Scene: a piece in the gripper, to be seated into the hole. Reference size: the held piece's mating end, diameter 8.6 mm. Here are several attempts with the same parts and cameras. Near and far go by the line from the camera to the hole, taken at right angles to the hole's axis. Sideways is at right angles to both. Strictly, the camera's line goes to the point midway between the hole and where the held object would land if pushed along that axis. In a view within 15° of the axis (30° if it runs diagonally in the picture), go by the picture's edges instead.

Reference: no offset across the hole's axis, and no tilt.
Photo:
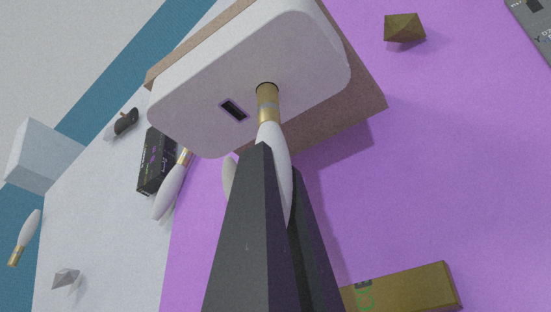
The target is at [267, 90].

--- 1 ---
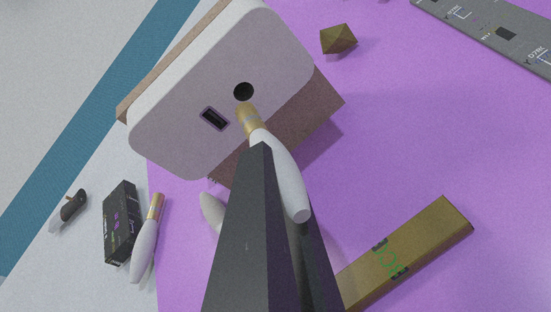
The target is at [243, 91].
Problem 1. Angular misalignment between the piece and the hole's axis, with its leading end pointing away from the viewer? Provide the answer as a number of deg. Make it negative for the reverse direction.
1

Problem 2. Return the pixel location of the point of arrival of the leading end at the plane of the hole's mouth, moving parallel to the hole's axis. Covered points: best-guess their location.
[238, 99]

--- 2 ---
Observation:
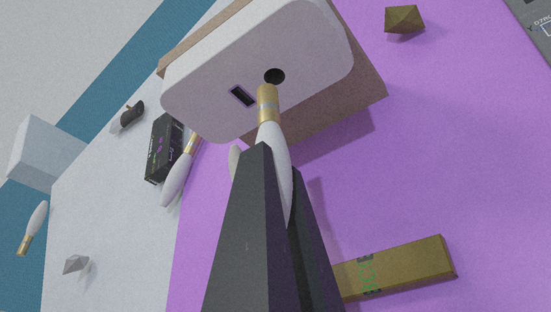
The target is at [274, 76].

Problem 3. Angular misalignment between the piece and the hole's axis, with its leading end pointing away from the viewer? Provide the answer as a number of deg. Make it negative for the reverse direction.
0

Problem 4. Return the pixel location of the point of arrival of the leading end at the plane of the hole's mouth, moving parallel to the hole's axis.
[266, 73]

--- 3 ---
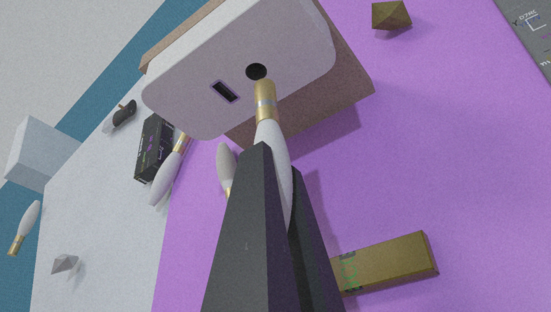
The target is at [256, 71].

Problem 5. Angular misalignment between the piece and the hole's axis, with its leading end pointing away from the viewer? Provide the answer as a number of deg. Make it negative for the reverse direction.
-4

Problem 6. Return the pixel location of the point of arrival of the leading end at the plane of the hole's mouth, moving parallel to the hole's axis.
[263, 67]

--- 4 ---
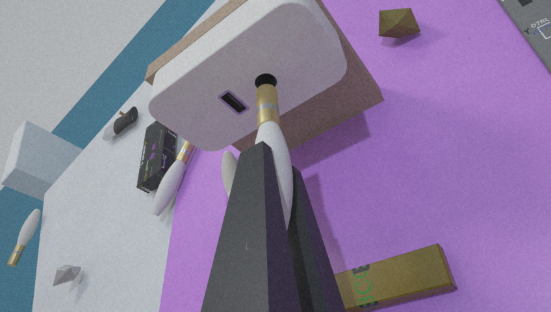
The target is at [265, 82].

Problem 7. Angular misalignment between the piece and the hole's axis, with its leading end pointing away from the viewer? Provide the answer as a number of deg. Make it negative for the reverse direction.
0

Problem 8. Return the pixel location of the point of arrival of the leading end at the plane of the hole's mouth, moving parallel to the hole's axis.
[265, 82]

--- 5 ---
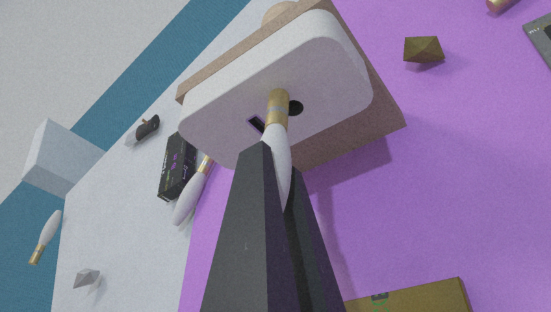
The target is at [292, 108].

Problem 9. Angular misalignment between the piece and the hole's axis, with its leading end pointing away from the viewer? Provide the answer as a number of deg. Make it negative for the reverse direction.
3

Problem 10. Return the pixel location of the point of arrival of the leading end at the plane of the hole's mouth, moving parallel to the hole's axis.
[279, 94]
